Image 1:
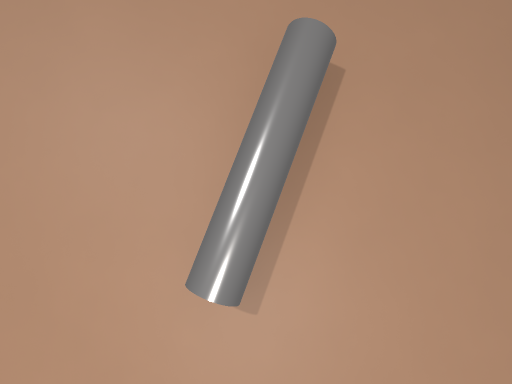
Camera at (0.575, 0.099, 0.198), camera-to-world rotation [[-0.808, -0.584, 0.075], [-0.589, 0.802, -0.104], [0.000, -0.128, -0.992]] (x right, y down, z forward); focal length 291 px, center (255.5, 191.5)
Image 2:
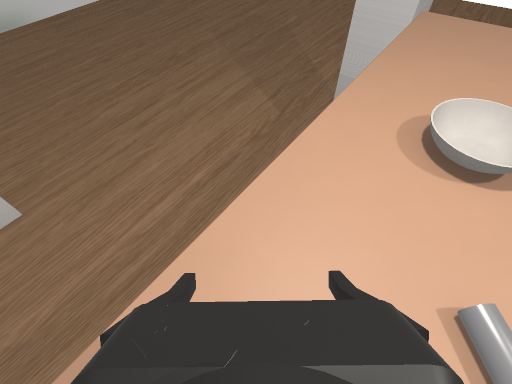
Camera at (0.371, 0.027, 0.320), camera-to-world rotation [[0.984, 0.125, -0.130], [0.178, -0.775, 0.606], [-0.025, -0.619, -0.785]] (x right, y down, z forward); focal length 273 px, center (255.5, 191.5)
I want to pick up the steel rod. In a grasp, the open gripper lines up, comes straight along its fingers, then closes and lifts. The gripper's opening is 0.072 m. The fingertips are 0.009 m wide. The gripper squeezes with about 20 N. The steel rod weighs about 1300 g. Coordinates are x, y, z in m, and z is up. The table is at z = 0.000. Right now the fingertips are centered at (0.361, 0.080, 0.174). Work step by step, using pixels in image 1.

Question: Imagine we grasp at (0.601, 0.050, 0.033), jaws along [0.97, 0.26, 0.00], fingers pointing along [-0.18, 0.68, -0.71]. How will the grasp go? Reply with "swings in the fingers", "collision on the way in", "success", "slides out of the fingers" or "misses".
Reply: Open fingertips: (212, 113) and (327, 155)
Their height above the table: 0.033 m
Way in: clear.
The fingers overlap it by 0.006 m from their tips.
They meet a corner or a slope.
That's too steep for friction to hold.
Answer: slides out of the fingers
